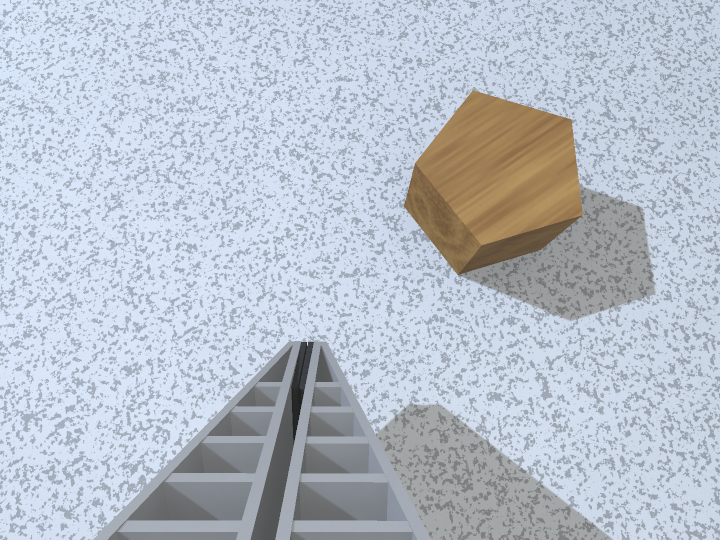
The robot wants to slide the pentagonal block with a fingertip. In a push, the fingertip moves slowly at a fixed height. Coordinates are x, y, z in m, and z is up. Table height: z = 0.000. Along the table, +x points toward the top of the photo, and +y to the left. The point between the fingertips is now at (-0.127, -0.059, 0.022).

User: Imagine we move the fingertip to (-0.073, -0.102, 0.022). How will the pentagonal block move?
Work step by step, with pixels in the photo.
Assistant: The push goes from (308, 370) to (481, 154).
In the photo, it goes mostly up.
The center of mass is at (489, 188). Projected to the push's height, it's at (498, 173).
The push's line passes left of the center of mass.
Pushing up, left of the center of mass, turns it clockwise.
Answer: It slides, and turns clockwise by about 25° (seen from above).
